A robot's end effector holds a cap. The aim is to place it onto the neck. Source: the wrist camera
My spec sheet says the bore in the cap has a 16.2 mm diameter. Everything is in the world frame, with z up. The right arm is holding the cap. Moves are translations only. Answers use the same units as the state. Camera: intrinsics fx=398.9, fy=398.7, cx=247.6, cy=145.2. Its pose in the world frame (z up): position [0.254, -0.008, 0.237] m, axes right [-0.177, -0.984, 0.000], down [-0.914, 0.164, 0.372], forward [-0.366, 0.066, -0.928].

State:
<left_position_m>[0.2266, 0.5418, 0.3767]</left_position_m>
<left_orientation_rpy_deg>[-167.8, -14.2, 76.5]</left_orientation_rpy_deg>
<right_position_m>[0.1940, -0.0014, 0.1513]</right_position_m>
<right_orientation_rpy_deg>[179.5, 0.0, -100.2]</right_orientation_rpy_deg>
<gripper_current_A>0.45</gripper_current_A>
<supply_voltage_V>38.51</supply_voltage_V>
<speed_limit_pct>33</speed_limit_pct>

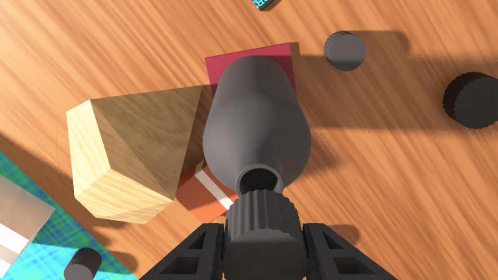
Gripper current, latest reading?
0.45 A
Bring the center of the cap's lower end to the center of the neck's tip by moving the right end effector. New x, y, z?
[0.1942, -0.0012, 0.1308]
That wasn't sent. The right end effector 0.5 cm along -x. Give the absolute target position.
[0.1890, -0.0014, 0.1513]
